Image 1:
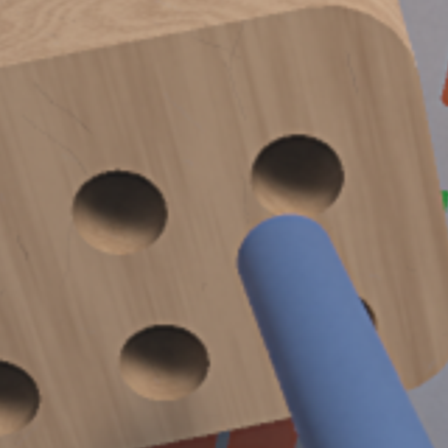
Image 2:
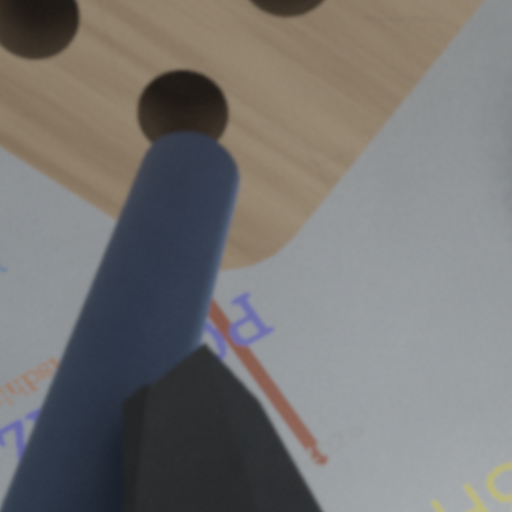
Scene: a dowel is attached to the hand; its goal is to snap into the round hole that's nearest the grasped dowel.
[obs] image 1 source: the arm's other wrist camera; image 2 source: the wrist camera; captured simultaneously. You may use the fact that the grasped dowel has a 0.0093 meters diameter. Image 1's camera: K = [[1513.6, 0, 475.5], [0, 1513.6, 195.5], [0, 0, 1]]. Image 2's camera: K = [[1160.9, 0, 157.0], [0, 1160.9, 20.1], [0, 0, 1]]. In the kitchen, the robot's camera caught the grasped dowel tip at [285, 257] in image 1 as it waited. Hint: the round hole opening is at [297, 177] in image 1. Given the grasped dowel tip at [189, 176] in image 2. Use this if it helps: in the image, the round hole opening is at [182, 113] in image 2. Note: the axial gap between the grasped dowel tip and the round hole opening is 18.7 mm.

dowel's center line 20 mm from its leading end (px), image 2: [145, 311]
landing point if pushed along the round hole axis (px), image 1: [281, 176]
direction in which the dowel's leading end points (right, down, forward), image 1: [-0.31, -0.43, 0.85]
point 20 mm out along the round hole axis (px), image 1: [303, 265]
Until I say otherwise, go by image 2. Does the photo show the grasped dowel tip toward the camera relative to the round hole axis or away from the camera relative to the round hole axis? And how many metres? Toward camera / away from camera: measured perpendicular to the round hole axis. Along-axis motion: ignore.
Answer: 0.001 m toward
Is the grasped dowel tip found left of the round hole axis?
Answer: no
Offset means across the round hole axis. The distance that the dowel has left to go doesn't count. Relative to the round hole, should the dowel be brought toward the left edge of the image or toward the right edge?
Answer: It should be brought toward the left edge.
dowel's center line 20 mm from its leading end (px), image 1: [332, 368]
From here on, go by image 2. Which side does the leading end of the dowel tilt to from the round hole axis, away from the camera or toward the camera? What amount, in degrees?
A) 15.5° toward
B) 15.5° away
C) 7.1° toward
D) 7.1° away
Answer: C
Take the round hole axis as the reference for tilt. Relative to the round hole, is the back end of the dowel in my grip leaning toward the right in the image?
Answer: No
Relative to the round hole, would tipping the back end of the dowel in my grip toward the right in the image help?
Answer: Yes
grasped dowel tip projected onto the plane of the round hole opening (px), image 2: [194, 103]
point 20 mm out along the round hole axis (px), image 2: [175, 193]
